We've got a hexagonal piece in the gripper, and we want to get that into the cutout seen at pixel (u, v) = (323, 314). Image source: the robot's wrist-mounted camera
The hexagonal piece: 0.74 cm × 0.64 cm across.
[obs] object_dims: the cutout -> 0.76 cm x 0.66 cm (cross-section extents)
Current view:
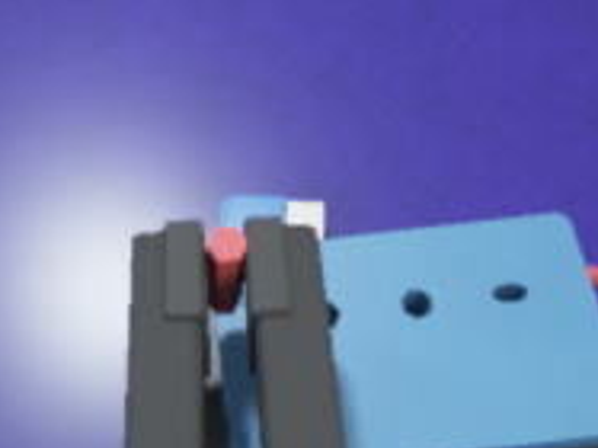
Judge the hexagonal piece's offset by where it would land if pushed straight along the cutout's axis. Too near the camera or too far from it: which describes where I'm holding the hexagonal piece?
Too near the camera.

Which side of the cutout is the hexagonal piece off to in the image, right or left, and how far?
Left, 21.5 mm

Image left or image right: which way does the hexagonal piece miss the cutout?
Image left

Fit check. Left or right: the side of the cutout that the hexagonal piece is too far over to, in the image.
Left
